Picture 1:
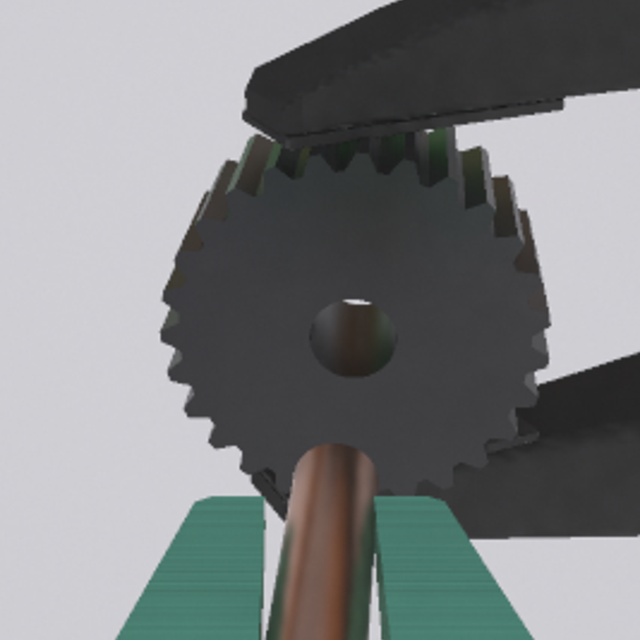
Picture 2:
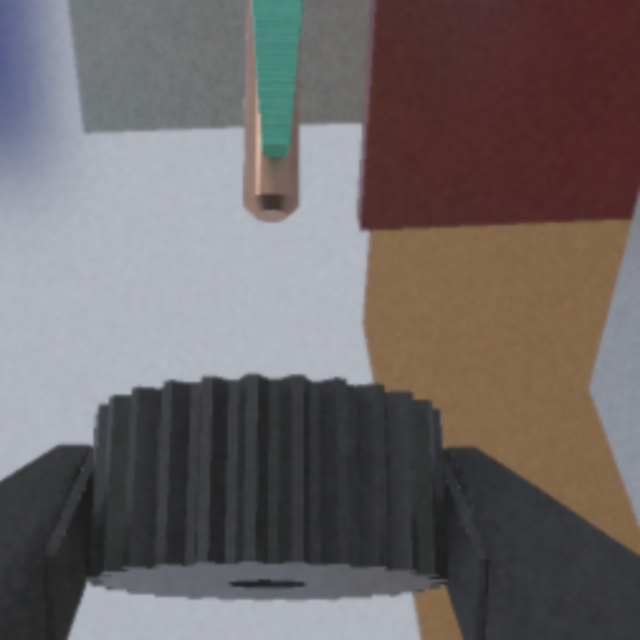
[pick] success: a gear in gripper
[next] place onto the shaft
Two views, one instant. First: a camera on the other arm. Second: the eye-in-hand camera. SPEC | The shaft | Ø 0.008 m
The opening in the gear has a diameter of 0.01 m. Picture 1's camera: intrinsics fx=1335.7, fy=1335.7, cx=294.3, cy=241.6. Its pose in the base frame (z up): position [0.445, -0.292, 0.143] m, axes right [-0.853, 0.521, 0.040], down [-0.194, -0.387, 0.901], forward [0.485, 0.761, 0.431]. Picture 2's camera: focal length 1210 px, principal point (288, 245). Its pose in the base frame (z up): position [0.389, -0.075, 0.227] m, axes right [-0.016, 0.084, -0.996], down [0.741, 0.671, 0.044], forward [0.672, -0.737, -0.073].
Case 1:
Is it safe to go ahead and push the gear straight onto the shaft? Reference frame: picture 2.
Yes. It's lined up and straight, so push it straight on.
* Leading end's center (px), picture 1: (352, 339)
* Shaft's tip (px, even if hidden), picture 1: (337, 470)
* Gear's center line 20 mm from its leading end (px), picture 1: (360, 271)
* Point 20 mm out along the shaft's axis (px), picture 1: (348, 374)
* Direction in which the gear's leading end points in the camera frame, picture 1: [-0.09, 0.37, -0.93]
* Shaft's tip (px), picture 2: (271, 216)
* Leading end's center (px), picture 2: (269, 419)
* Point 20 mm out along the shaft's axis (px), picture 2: (269, 354)
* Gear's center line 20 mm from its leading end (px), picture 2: (267, 577)
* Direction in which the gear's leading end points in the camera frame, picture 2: [0.00, -0.93, 0.37]
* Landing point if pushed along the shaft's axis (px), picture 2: (271, 216)
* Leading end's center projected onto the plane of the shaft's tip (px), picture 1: (337, 470)
